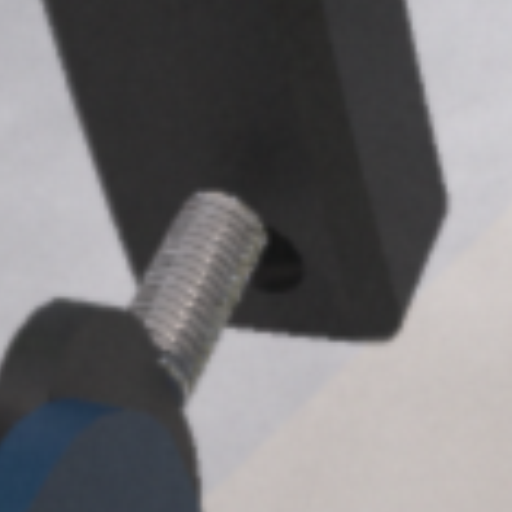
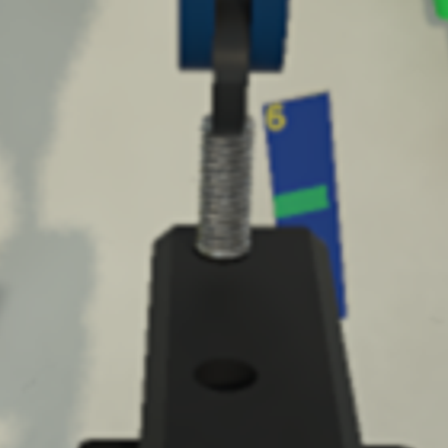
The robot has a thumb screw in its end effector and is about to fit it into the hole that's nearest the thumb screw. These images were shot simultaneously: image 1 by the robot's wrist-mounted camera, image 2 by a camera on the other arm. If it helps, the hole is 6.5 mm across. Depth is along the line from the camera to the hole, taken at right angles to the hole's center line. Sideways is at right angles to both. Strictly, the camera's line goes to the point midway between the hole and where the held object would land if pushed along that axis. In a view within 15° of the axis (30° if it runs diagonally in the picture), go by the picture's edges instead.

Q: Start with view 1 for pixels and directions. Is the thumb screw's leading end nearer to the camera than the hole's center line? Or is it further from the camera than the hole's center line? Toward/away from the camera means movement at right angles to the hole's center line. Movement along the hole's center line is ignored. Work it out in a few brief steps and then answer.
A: View 1: leading end at (225, 223), hole at (260, 257)
View 2: leading end at (223, 247), hole at (221, 251)
Let g be the gap along the axis, d the offset away from view 1's camera, and s the offset to the right in view 1
s ≈ -3.1 mm
In view 1 it looks -0.8 mm out along the axis: 0.74 g + 0.67 d + 0.01 s = -0.8
In view 2 it looks 0.1 mm across the axis (right is positive): 0.55 d - 0.83 s = 0.1
Solving: g = 3.0 mm, d = -4.5 mm
Answer: Nearer
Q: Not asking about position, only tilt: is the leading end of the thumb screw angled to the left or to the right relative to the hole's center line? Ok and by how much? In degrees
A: Left, 2°
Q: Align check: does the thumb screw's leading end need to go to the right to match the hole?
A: Yes
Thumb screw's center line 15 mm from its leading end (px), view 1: (141, 386)
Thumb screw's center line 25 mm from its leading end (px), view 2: (232, 21)
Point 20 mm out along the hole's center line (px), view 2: (228, 83)
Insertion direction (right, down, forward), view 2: [0.00, 0.82, 0.57]
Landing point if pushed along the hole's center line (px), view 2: (222, 271)
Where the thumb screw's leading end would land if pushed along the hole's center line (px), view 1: (241, 196)
